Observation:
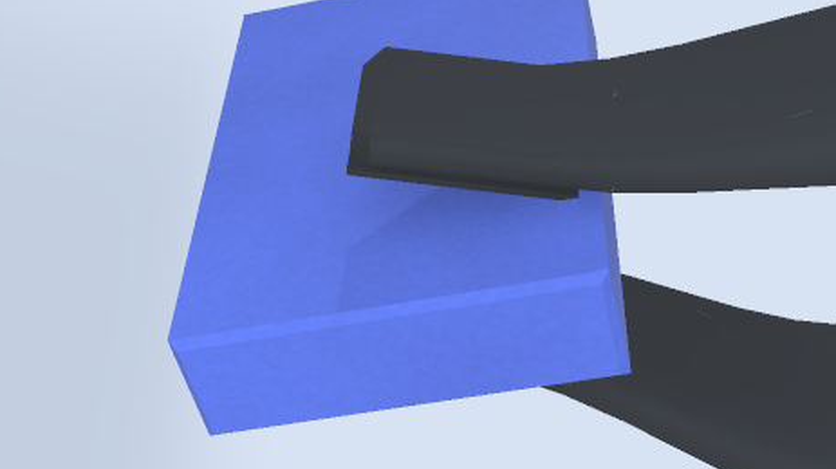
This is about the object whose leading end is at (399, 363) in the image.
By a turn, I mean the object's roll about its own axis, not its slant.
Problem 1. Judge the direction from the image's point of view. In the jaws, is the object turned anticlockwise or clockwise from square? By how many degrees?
19 degrees anticlockwise
